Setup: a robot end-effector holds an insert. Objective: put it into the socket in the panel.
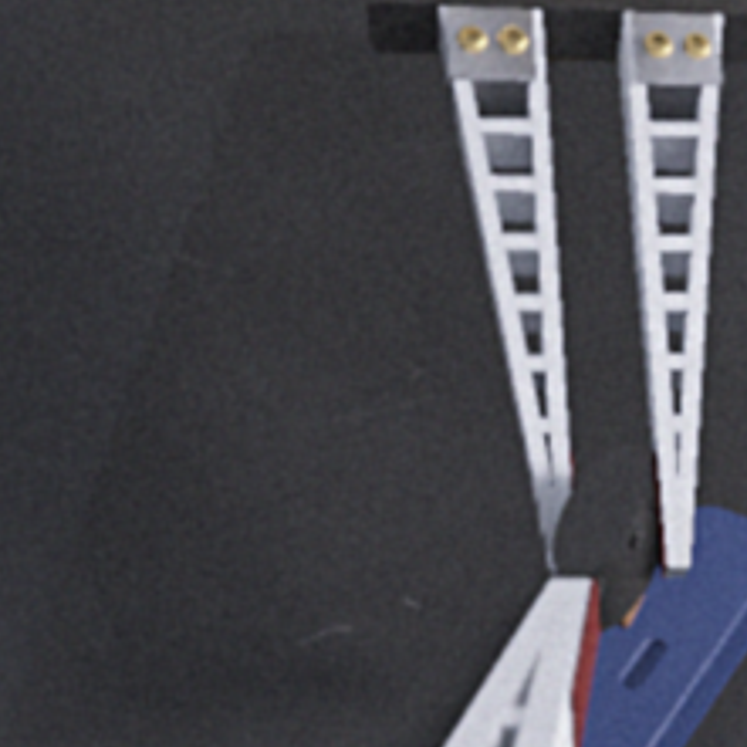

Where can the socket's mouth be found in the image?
x=643, y=663

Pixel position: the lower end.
x=634, y=602

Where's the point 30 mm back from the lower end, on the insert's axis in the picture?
x=606, y=526

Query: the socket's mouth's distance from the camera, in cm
29.8 cm

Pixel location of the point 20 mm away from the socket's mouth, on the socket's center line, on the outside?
x=642, y=597

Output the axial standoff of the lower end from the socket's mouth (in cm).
1.9 cm

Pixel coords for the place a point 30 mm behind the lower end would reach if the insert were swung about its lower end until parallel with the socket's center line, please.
x=630, y=490

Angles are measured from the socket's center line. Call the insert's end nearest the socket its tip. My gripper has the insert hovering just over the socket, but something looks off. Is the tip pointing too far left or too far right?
Too far right.

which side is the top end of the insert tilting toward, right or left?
left

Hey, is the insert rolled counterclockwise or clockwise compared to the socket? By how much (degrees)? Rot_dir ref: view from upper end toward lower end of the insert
Counterclockwise, 3.8 degrees

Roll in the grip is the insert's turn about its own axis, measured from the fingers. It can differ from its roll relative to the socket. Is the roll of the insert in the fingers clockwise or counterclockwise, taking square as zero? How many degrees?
Clockwise, 29.1 degrees

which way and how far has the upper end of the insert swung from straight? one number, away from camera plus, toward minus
-15.1°

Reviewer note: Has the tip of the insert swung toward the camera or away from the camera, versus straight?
The tip has swung 15.1° away from the camera.

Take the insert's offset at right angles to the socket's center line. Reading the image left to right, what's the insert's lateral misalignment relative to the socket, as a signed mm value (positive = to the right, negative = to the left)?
-2 mm

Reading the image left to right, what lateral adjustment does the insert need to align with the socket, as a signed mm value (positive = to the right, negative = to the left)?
+2 mm
